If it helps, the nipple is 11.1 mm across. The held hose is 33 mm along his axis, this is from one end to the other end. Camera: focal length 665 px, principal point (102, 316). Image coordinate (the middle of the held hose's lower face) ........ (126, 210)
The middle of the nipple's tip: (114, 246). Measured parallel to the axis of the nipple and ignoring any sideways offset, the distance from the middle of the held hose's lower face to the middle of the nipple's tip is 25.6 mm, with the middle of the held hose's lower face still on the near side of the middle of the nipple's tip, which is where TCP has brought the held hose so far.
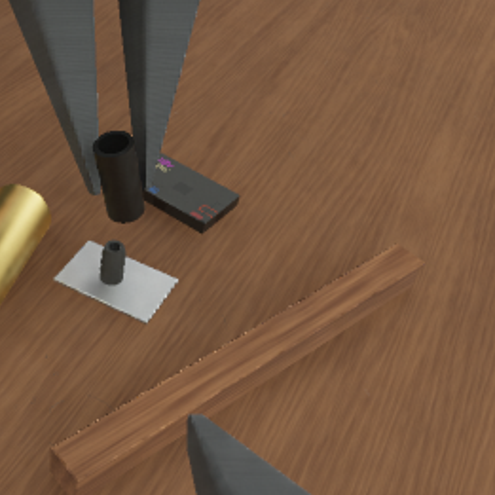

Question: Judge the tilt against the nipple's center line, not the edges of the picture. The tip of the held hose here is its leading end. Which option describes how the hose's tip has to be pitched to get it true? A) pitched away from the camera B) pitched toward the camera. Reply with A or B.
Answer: B

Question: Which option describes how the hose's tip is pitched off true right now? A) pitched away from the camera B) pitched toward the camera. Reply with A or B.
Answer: A
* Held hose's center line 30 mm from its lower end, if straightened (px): (134, 146)
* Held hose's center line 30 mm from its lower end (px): (114, 150)
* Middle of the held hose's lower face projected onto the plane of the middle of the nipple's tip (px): (120, 257)
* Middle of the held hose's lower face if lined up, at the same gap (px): (120, 199)
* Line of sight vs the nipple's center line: 48.0 deg
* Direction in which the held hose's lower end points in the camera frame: [0.17, 0.61, 0.78]

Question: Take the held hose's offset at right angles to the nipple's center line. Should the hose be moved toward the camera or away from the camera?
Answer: away from the camera

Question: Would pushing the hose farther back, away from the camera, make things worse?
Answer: No
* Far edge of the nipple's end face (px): (115, 240)

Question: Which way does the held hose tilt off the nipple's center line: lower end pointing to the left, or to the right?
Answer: Right

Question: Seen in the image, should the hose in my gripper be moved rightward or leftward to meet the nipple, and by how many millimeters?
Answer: Leftward, 2.9 mm
